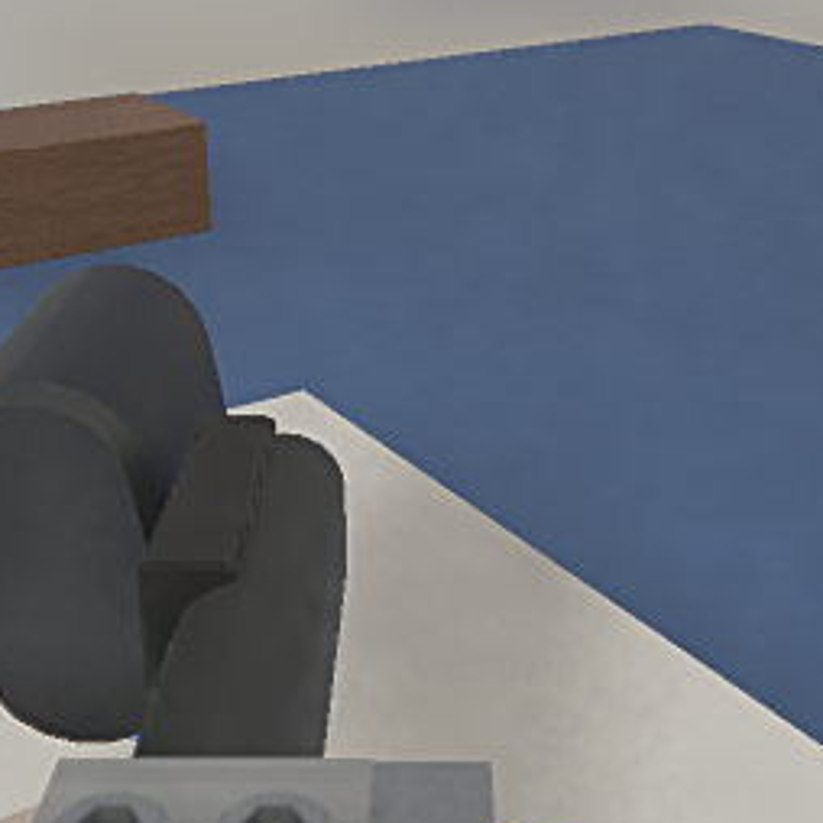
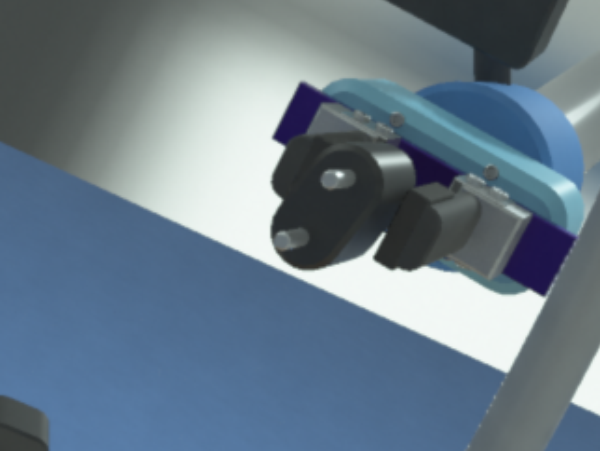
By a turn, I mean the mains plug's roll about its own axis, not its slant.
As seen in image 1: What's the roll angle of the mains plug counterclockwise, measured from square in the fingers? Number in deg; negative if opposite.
10
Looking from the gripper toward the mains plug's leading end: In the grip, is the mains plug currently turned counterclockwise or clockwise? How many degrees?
10 degrees counterclockwise
